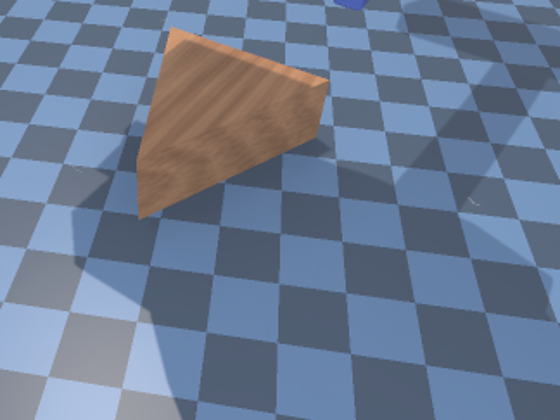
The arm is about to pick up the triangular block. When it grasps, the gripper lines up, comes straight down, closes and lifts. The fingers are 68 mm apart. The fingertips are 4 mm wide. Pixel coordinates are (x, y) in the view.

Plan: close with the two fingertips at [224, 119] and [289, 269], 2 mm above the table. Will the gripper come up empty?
Yes
